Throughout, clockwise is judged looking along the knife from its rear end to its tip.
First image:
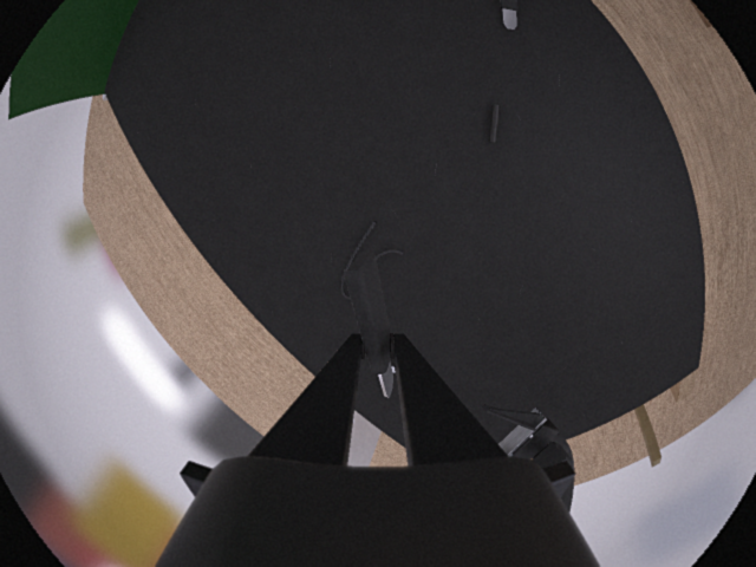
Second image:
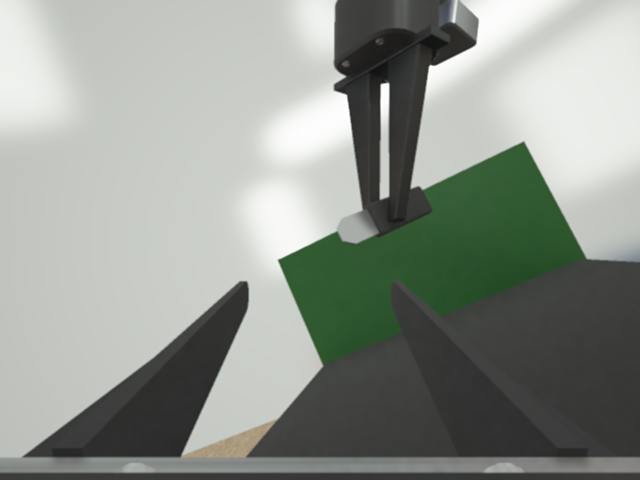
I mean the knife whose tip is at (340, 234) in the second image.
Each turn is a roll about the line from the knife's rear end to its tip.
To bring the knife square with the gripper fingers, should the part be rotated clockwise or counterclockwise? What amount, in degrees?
Counterclockwise, 16 degrees

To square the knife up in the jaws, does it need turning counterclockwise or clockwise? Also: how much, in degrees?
Counterclockwise, 16 degrees
